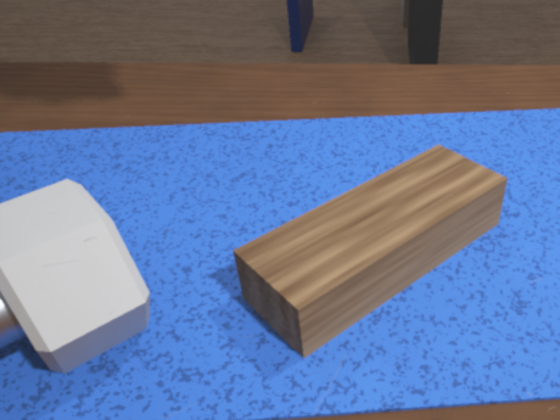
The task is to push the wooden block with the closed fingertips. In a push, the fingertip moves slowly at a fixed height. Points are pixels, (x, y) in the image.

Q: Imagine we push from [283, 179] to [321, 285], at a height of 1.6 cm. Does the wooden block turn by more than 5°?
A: Yes.

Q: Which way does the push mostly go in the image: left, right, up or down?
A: down
